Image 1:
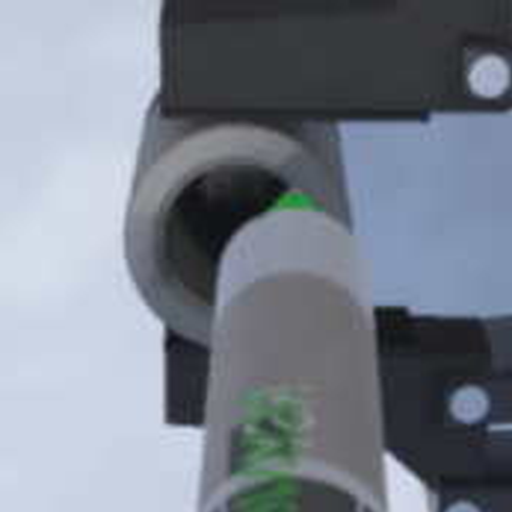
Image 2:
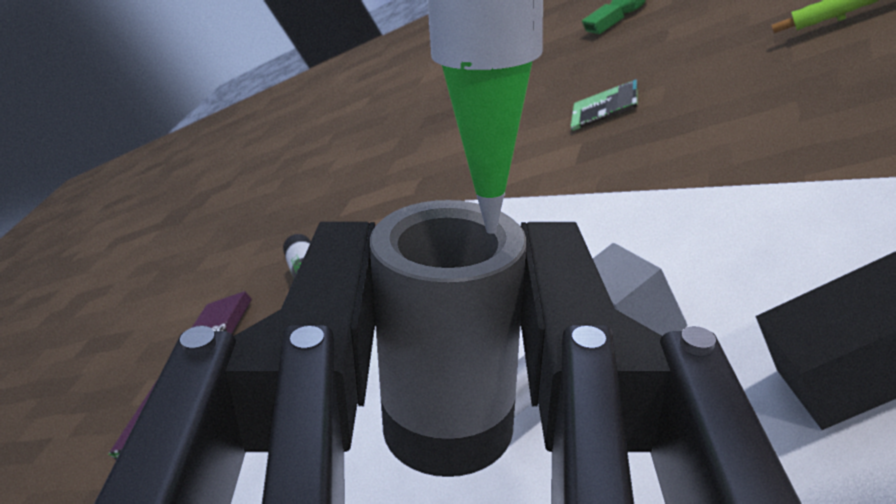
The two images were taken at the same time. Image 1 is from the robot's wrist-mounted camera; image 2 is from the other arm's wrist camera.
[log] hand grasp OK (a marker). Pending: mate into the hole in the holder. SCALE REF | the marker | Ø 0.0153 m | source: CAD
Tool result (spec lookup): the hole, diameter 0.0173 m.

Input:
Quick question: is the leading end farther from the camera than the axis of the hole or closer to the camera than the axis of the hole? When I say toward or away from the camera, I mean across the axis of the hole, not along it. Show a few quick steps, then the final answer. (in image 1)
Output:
Image 1: leading end at (294, 193), hole at (238, 241)
Image 2: leading end at (491, 231), hole at (448, 235)
Let g be the gap along the axis, d the offset away from image 1's camera, and s the offset to the right in image 1
s ≈ 6.5 mm
In image 1 it looks -5.5 mm out along the axis: 0.27 g + 0.96 d - 0.05 s = -5.5
In image 2 it looks 0.7 mm out along the axis: 0.86 g - 0.01 d - 0.51 s = 0.7
Solving: g = 4.6 mm, d = -6.7 mm
So: closer
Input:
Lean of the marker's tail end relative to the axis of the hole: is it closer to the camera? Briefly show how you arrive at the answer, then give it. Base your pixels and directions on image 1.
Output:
Leading end at (294, 193)
50 mm back along its center line: (293, 364)
If it were straight, that would be at (303, 335)
The difference has a component of 28.8 px farther from the camera
At about 10.45 px/mm, that's 28.8 / 10.45 = 2.8 mm
Its tail end leans asin(2.8 / 50) = 3° that way, so its leading end points closer to the camera
So: no
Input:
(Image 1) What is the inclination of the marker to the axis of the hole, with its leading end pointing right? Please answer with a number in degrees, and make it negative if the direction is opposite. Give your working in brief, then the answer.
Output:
Leading end at (294, 193)
50 mm back along its center line: (293, 364)
If it were straight, that would be at (303, 335)
The difference has a component of 10.0 px left
At about 10.91 px/mm, that's 10.0 / 10.91 = 0.9 mm
Its tail end leans asin(0.9 / 50) = 1° that way, so its leading end points right
So: +1
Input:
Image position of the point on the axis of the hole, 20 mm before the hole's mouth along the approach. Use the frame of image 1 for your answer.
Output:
(237, 294)
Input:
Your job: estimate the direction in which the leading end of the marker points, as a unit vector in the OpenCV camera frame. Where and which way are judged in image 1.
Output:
[-0.01, -0.54, 0.84]
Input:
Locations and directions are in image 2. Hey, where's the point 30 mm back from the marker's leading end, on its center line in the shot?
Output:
(486, 41)
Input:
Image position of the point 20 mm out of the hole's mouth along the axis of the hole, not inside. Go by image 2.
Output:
(448, 125)
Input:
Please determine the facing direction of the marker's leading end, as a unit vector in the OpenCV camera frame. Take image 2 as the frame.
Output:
[0.06, 0.85, 0.52]
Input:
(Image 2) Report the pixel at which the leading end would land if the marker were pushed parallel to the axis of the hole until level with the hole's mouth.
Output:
(490, 255)
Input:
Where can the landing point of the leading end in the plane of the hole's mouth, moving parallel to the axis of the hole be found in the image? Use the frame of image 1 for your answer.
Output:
(294, 183)
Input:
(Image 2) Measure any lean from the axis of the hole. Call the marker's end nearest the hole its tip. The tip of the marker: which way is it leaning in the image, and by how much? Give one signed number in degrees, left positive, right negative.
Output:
-3°
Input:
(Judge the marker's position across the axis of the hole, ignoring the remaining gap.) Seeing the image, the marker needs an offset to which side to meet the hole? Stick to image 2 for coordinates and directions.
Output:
The left
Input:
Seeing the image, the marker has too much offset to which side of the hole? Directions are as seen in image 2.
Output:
The right
